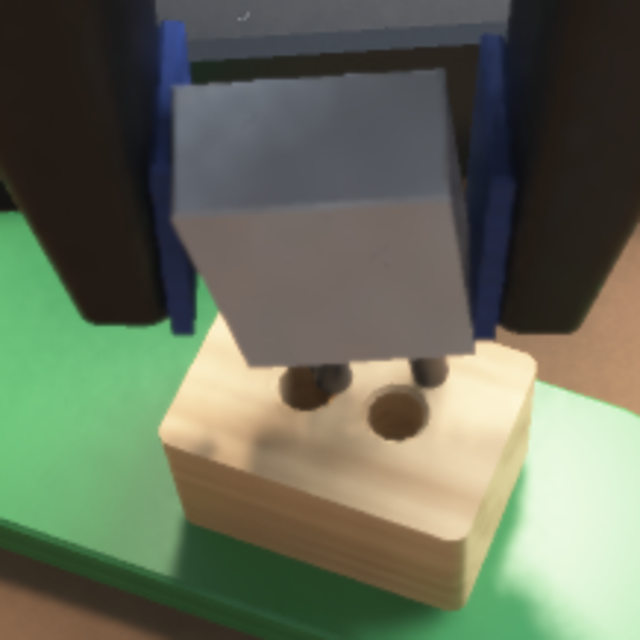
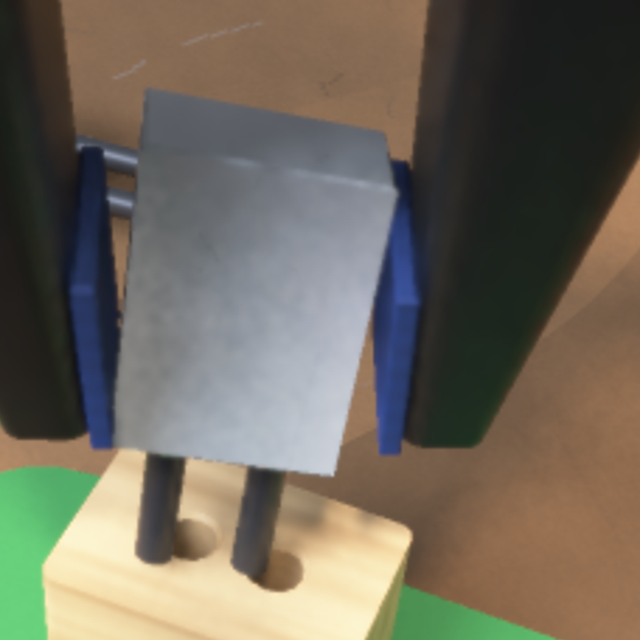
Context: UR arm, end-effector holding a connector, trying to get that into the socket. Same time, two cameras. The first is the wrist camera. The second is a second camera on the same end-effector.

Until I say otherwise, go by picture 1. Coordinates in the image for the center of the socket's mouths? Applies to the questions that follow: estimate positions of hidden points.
(350, 398)

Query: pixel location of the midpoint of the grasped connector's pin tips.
(382, 374)

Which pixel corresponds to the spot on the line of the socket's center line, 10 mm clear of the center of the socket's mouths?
(344, 329)

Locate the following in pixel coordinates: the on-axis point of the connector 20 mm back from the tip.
(347, 264)

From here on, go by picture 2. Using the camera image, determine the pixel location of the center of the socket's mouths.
(233, 551)

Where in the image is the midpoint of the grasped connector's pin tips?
(201, 558)

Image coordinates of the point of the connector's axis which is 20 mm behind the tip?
(235, 350)

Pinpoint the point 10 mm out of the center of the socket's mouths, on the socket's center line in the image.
(239, 466)

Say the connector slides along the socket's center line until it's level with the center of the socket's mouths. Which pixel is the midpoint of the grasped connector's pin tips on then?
(201, 565)

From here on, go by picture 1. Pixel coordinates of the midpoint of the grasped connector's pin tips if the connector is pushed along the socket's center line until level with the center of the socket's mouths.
(382, 379)

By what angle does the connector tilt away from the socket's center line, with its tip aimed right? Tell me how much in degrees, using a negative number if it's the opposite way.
6

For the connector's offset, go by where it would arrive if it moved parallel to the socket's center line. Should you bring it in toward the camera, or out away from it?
In toward the camera

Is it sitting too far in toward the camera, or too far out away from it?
Too far out away from it

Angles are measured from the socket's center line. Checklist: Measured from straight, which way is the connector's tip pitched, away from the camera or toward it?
The tip is pitched 9° away from the camera.

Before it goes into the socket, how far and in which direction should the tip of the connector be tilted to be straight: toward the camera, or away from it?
9° toward the camera

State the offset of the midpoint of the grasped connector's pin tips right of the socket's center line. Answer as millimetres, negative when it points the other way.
3

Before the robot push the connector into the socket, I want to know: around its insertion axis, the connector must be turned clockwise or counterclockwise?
Clockwise

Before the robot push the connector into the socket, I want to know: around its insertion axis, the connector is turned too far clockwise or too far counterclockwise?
Too far counterclockwise
